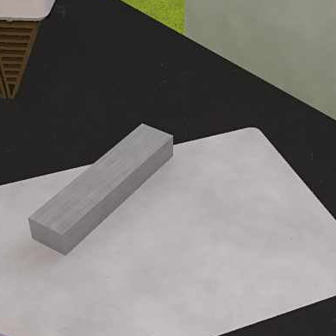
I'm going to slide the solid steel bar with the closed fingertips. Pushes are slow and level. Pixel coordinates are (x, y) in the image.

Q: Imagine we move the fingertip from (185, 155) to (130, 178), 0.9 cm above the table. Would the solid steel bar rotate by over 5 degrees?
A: Yes.
